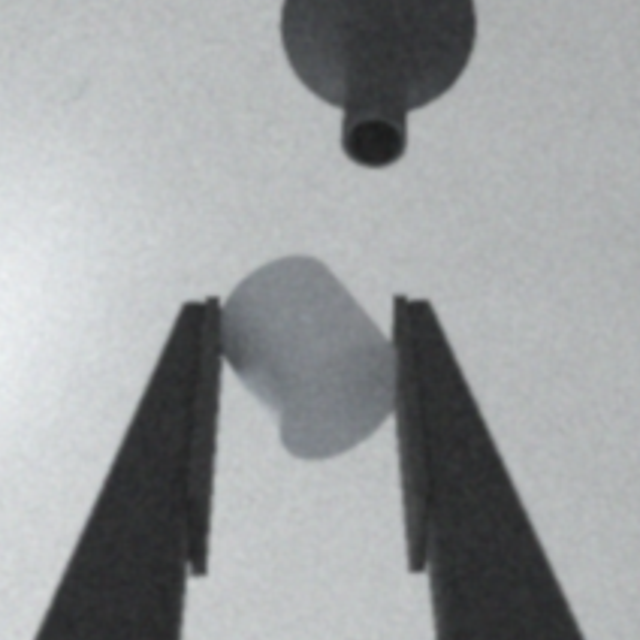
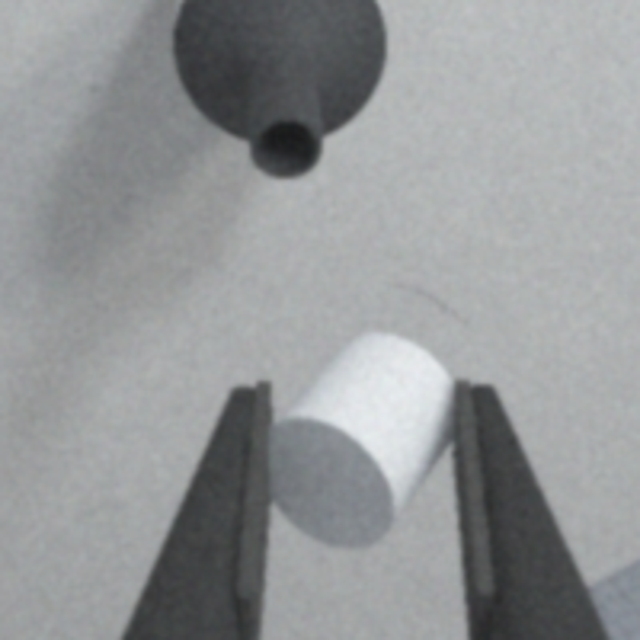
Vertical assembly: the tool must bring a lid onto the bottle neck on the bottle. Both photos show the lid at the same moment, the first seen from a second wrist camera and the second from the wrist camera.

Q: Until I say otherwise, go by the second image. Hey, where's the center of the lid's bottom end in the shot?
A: [396, 394]
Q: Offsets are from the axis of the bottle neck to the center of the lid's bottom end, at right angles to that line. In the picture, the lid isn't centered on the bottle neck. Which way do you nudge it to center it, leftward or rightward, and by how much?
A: Leftward, 10.8 mm
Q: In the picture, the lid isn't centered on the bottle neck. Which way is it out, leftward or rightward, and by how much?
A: Rightward, 10.8 mm
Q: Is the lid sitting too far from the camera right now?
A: Yes
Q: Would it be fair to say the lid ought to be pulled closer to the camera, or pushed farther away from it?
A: pulled
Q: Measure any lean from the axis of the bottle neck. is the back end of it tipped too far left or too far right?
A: left
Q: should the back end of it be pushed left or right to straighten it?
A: right
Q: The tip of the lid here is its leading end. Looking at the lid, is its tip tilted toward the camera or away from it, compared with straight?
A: away
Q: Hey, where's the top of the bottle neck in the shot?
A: [286, 148]
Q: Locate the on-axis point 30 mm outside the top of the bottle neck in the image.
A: [292, 260]
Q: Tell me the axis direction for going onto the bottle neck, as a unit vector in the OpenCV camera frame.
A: [-0.10, -0.43, 0.90]
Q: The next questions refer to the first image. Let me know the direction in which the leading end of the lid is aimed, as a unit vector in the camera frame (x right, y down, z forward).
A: [-0.50, -0.44, 0.75]
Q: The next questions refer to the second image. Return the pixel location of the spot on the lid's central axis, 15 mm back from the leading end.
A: [334, 471]
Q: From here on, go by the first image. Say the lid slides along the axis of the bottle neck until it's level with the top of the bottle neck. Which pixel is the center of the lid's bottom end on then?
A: [301, 99]
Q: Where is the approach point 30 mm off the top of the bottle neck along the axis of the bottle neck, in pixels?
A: [369, 267]
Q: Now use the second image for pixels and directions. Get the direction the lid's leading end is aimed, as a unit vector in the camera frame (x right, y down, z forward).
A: [0.44, -0.37, 0.82]
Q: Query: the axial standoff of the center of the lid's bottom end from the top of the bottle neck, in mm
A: 47.7 mm
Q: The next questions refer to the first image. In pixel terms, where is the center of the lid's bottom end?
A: [275, 309]
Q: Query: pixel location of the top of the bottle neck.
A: [374, 142]
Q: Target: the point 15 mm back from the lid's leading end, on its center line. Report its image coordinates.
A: [334, 389]
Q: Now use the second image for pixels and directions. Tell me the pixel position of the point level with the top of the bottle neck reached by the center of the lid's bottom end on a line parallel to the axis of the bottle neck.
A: [365, 191]
